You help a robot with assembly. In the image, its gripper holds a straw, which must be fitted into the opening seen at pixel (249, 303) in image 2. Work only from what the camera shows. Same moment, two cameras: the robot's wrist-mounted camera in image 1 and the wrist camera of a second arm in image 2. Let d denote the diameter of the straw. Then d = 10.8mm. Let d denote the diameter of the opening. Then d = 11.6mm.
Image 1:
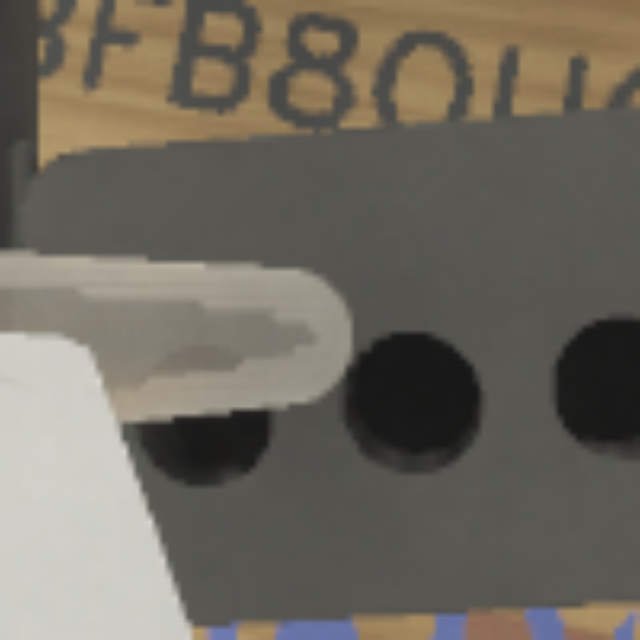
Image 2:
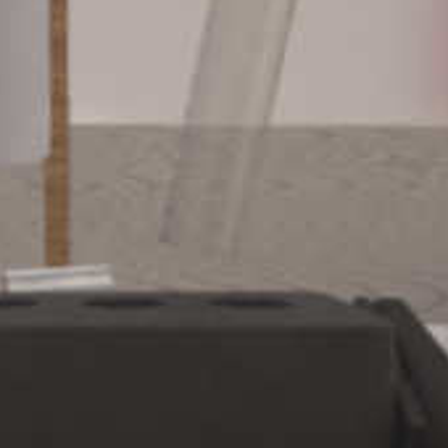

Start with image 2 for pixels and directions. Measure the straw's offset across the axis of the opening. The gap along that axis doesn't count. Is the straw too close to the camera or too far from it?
Too close
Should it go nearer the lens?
No
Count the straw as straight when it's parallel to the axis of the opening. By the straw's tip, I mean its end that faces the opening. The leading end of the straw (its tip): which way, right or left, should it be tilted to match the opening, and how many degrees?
Right, 12°
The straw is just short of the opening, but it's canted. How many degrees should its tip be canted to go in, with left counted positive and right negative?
-12°
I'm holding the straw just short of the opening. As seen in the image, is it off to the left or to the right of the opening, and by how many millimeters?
To the left, 7 mm
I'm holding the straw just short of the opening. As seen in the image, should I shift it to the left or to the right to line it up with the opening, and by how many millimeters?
To the right, 7 mm
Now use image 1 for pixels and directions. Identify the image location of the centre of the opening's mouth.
x=203, y=416
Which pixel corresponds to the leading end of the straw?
x=287, y=336
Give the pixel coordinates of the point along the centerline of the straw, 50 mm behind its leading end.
x=85, y=341
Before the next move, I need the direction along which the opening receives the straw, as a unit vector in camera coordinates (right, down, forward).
[0.16, 0.16, 0.97]
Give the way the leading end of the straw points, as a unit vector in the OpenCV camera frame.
[0.35, 0.16, 0.92]
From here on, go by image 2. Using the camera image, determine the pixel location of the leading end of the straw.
x=197, y=248
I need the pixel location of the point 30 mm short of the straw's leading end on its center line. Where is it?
x=248, y=19
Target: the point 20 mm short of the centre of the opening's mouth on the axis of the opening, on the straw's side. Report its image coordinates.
x=251, y=156
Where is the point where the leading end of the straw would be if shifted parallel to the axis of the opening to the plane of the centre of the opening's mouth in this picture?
x=197, y=308
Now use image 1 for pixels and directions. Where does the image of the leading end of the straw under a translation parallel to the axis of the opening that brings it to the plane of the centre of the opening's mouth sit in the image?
x=292, y=334
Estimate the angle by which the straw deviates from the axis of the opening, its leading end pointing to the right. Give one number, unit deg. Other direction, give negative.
12
